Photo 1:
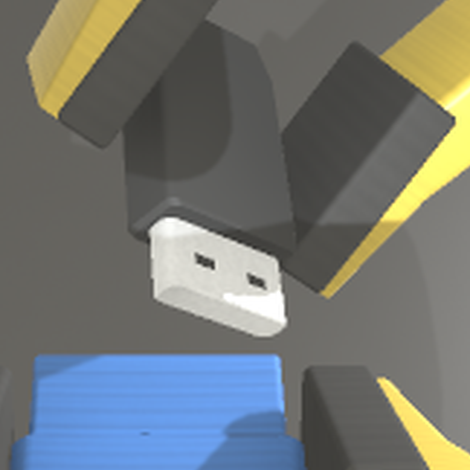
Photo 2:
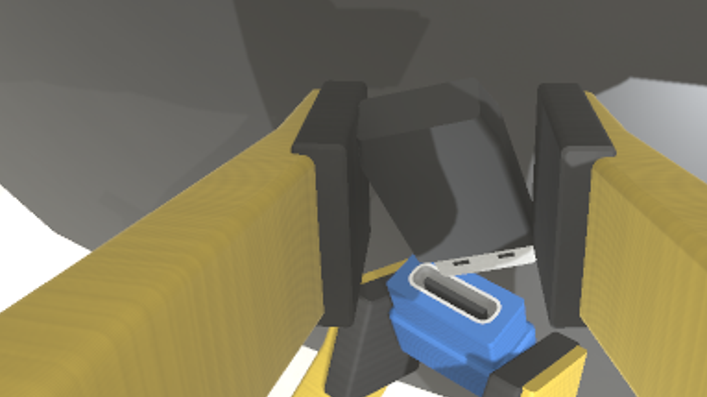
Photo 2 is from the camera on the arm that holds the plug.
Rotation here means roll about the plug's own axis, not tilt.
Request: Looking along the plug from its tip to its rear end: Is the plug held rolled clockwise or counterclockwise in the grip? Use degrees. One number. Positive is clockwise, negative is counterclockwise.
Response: 2
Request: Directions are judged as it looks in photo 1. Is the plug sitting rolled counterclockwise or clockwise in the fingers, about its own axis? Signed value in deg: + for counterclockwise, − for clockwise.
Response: -2
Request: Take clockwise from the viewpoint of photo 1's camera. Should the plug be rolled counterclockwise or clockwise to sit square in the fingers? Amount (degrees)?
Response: counterclockwise, 2°
